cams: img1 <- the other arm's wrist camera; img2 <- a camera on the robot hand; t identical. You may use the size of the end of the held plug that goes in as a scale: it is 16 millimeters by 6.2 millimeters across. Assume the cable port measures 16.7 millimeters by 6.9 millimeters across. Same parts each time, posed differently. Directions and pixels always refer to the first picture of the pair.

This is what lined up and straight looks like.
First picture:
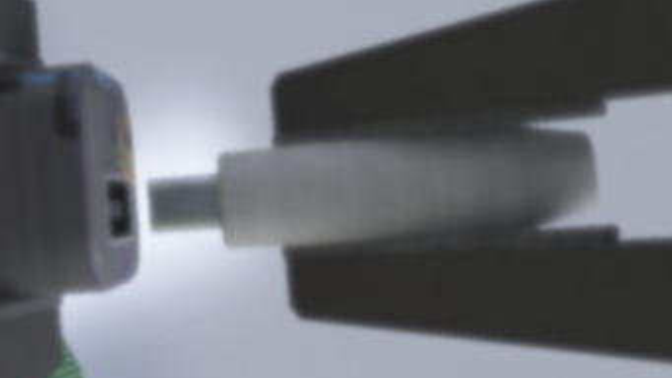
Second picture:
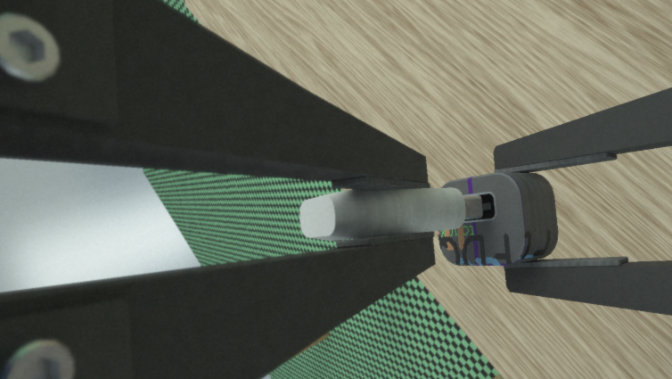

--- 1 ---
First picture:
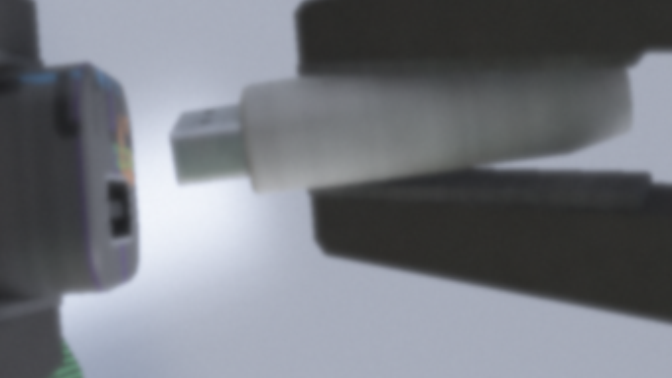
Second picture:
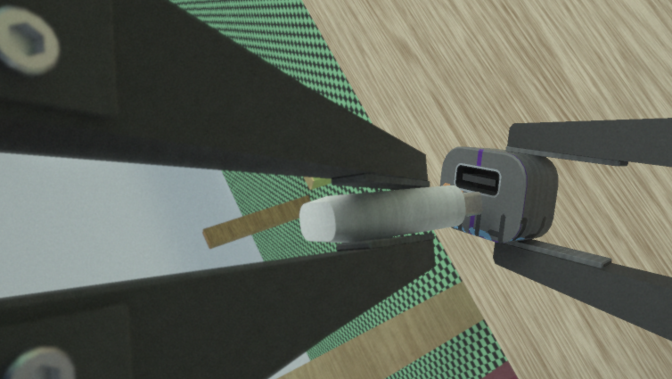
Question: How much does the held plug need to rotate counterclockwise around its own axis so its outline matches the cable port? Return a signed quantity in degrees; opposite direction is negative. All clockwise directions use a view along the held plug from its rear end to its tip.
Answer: -13
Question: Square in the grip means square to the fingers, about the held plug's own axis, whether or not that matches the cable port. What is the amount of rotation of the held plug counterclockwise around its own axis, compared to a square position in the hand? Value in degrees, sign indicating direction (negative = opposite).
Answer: -3
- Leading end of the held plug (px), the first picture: (179, 147)
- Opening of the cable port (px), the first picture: (119, 209)
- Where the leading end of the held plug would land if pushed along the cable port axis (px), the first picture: (112, 153)
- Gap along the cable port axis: 8 mm

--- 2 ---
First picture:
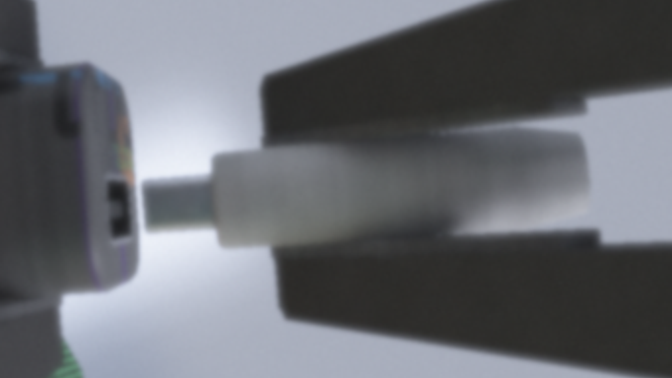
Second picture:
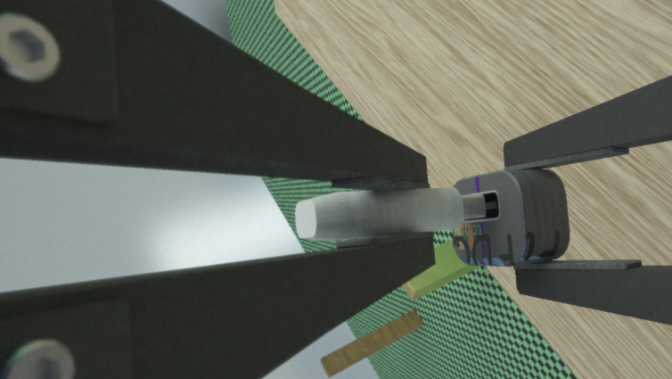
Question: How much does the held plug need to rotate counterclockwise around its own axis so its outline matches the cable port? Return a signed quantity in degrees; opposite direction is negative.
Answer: 0
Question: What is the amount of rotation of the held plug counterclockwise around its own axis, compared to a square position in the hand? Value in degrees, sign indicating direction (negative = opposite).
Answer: 0
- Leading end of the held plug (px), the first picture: (151, 206)
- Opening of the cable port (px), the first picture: (119, 209)
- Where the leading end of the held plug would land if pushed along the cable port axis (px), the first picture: (119, 209)
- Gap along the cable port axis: 4 mm

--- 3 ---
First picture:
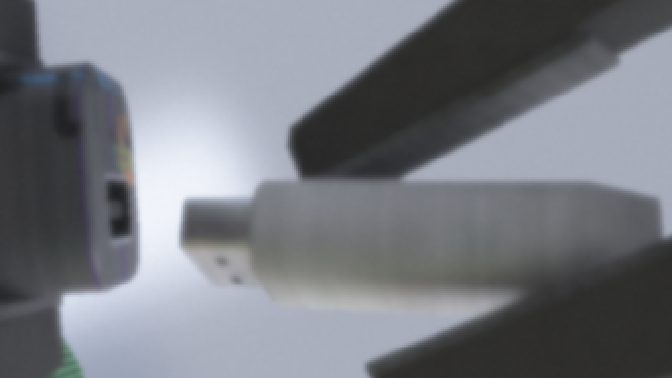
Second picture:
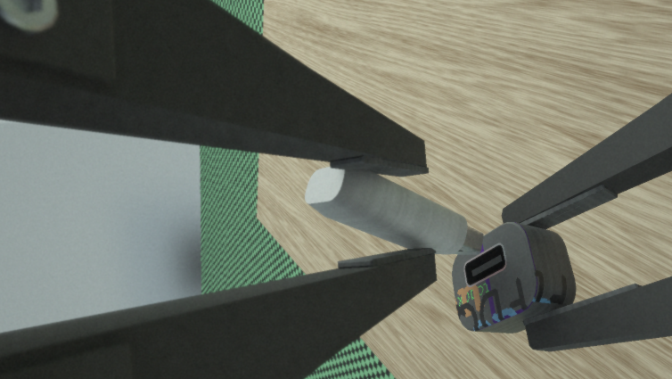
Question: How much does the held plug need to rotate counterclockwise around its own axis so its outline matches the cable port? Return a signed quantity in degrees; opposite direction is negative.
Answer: 21
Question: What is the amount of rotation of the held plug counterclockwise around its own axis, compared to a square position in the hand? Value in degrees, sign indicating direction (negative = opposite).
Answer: -2
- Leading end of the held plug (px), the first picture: (199, 243)
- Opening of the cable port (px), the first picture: (119, 209)
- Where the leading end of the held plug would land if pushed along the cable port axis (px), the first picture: (120, 249)
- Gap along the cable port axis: 9 mm

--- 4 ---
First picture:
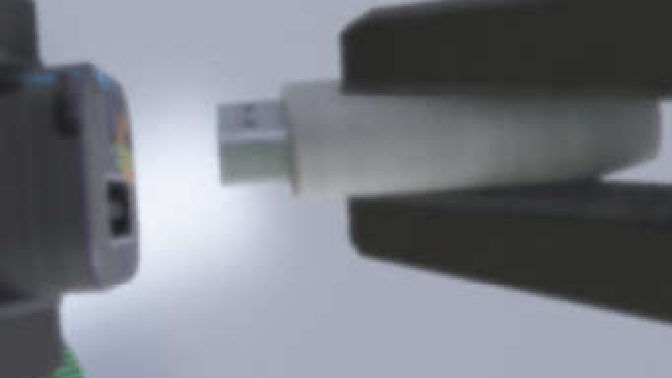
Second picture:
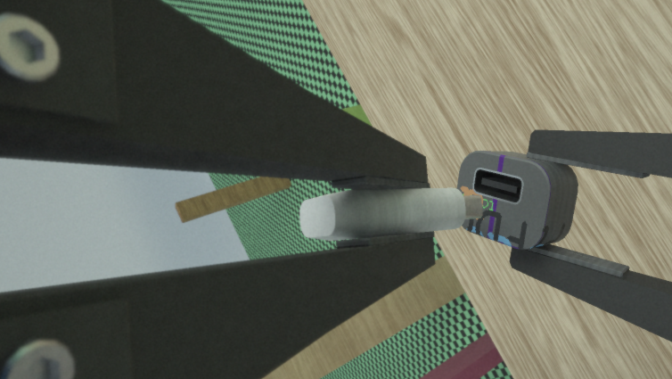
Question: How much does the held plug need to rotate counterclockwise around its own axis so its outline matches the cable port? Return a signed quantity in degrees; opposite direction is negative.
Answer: -19
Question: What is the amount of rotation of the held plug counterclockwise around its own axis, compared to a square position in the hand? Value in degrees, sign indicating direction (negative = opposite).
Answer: 0
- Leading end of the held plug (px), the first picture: (218, 144)
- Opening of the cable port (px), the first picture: (119, 209)
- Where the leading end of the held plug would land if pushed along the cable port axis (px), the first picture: (118, 153)
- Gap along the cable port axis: 12 mm
